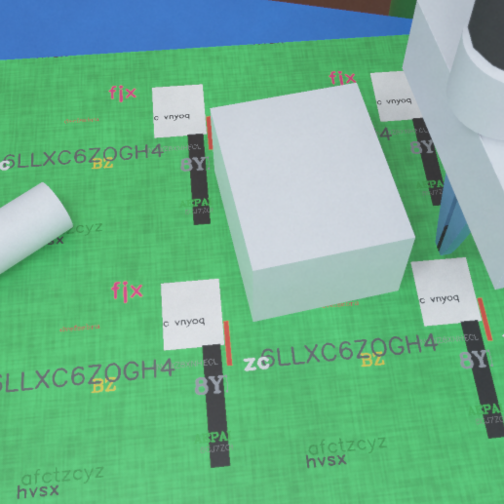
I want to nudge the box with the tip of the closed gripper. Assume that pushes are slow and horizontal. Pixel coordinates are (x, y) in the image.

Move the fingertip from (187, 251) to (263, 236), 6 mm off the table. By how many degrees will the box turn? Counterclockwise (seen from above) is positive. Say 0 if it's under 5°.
0
